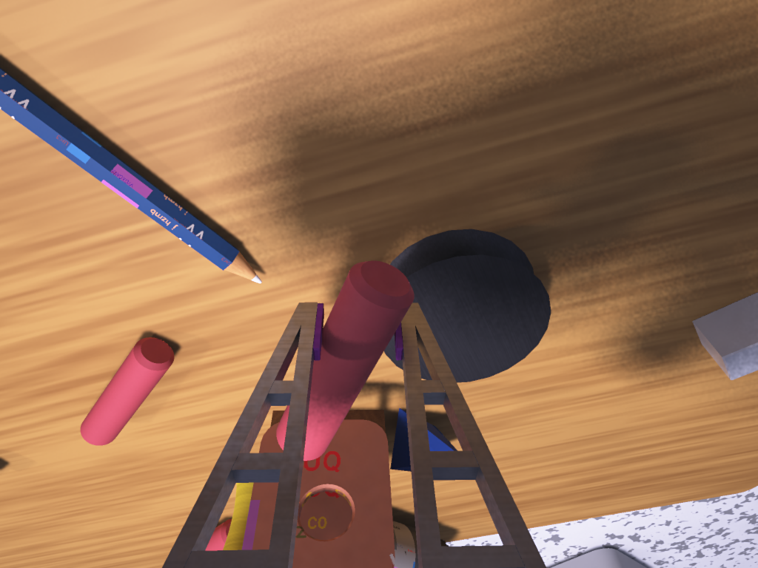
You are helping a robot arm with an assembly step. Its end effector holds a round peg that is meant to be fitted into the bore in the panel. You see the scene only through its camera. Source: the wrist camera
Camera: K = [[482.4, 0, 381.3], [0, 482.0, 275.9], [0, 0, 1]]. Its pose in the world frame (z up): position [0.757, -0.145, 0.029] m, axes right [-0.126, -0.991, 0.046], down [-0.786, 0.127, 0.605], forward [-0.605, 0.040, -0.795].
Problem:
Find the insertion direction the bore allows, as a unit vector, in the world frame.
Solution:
[-0.98, 0.18, 0.00]
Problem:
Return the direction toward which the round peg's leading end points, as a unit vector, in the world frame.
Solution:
[-0.87, 0.50, 0.00]
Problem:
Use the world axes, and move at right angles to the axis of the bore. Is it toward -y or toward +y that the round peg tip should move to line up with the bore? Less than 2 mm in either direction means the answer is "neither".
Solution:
-y
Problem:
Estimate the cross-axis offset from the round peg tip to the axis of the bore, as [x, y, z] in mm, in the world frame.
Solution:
[-1.2, -6.5, -0.4]
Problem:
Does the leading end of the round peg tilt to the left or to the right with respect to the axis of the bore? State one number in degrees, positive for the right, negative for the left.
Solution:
-19
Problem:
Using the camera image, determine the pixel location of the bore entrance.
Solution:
(326, 511)
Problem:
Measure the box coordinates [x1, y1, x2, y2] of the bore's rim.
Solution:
[299, 486, 352, 538]
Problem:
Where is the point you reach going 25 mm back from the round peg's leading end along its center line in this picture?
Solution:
(328, 387)
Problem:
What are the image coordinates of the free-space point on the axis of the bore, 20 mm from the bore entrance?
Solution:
(324, 481)
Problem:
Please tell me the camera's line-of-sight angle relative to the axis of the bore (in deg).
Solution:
27
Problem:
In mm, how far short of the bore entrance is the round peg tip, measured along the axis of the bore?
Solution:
44.0 mm
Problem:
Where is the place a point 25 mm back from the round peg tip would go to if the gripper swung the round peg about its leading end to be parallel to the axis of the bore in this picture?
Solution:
(296, 384)
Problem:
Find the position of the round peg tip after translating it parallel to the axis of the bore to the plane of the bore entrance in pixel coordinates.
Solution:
(307, 513)
